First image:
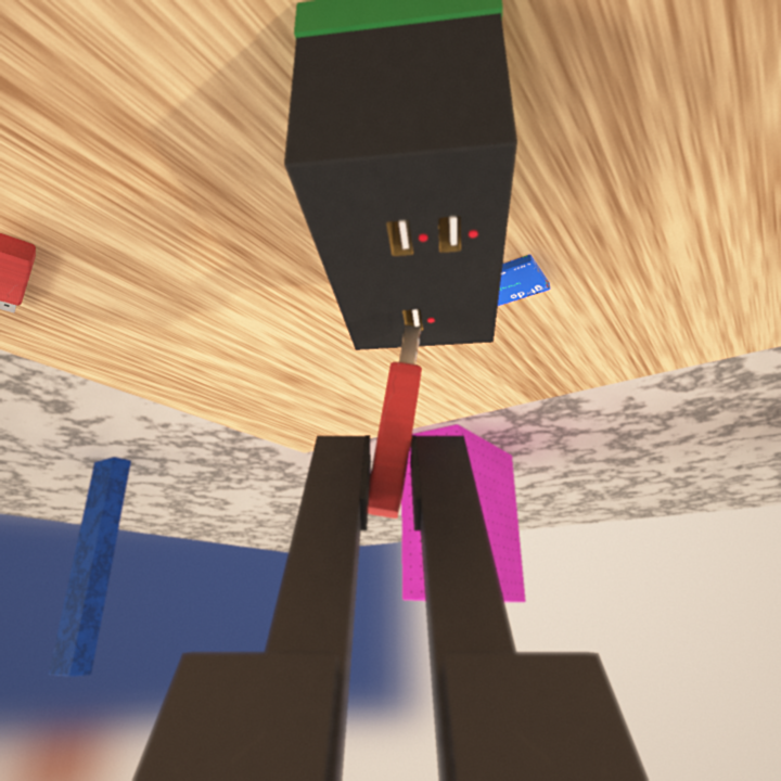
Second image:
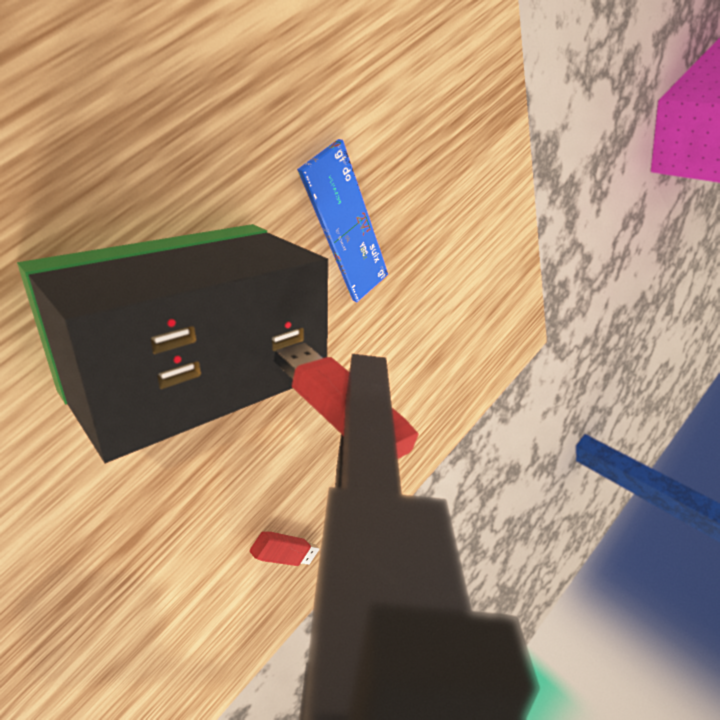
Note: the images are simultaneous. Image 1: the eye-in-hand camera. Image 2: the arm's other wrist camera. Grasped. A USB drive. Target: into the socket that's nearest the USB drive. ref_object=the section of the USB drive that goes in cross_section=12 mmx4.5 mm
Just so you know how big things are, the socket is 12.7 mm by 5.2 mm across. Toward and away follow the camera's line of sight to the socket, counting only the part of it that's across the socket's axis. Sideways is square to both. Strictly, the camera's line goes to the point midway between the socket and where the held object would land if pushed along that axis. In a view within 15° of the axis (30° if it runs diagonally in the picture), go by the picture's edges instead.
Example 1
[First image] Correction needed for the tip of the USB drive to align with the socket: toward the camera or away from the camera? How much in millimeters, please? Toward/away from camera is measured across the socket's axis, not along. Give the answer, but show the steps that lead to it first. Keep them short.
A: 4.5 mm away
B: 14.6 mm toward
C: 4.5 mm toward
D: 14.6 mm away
The first image: tip at [412, 335], socket at [413, 320]
The second image: tip at [289, 351], socket at [288, 339]
Let g be the gap along the axis, d the offset away from the first image's camera, and s the offset to the right in the first image
s ≈ -0.4 mm
In the first image it looks 4.1 mm out along the axis: 0.86 g + 0.51 d = 4.1
In the second image it looks 3.2 mm across the axis (down is positive): -0.64 d - 0.77 s = 3.2
Solving: g = 7.4 mm, d = -4.5 mm
Answer: A
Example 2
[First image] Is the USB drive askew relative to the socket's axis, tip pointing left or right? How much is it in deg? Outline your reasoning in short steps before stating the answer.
Tip at [412, 335]
50 mm back along its center line: [383, 507]
If it were straight, that would be at [415, 508]
The difference has a component of 32.6 px left
At about 3.91 px/mm, that's 32.6 / 3.91 = 8.3 mm
Its back end leans asin(8.3 / 50) = 10° that way, so its tip points right
Answer: Right, 10 deg
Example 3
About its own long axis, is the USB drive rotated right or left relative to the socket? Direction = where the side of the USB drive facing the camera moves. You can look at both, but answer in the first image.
Right
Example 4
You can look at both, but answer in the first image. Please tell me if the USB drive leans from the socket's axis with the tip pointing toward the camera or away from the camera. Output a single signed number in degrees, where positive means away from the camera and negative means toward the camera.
-2
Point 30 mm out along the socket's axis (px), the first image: [415, 413]
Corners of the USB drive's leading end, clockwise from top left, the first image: [404, 324], [420, 326], [418, 344], [404, 342]
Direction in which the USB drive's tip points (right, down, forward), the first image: [0.16, -0.92, 0.34]
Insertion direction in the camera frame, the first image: [0.00, -0.92, 0.39]
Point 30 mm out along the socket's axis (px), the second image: [344, 375]
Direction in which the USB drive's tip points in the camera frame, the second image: [-0.66, -0.53, 0.53]
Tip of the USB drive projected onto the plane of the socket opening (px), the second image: [276, 343]
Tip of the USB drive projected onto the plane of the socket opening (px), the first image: [411, 312]
